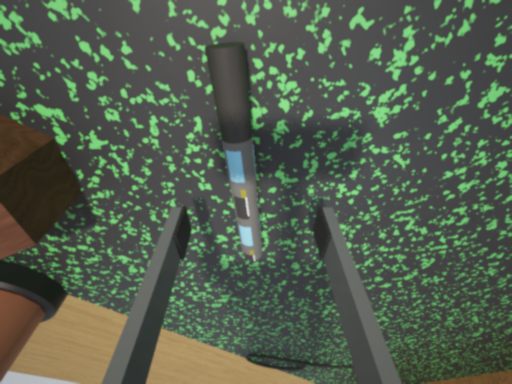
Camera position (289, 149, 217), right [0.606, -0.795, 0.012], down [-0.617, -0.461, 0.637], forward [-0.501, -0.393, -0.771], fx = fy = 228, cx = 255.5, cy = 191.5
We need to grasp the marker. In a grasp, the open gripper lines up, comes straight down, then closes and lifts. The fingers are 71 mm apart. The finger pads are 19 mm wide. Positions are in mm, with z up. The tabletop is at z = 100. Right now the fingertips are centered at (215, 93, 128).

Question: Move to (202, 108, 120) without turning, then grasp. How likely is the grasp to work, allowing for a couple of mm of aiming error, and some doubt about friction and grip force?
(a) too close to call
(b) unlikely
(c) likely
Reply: b

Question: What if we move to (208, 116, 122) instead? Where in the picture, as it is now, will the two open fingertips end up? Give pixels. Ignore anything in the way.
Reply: (148, 200) and (275, 200)

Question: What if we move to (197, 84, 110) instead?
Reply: (194, 219) and (300, 219)

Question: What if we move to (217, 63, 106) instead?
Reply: (237, 211) and (341, 211)
